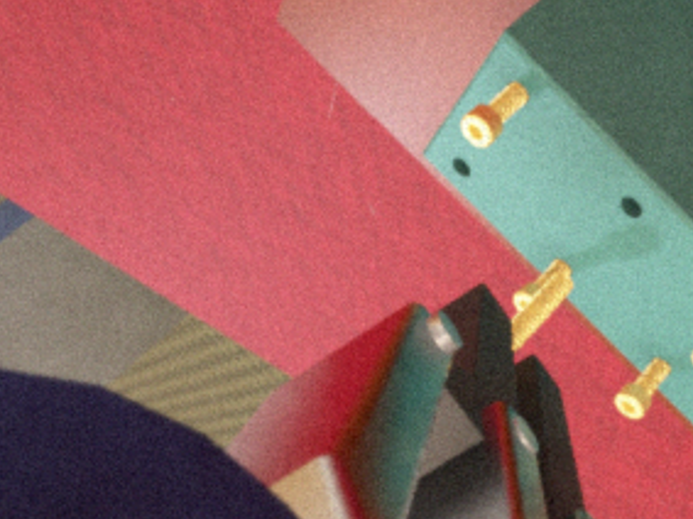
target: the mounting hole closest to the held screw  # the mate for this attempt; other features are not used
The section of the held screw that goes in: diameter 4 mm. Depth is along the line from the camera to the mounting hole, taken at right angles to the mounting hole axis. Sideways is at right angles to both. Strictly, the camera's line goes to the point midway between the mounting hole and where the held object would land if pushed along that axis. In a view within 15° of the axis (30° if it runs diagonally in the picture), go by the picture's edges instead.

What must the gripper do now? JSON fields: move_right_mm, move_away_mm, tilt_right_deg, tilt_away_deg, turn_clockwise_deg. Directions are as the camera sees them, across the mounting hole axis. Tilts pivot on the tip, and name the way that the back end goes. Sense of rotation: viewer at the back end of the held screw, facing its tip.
{"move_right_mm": 0.0, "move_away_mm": 0.0, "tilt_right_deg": 0, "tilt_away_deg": 0, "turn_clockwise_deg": 0}
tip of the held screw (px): (564, 280)
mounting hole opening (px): (631, 207)
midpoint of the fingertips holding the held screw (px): (477, 366)
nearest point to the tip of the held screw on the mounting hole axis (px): (564, 280)
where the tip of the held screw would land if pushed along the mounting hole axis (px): (631, 207)
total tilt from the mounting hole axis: 0.1°
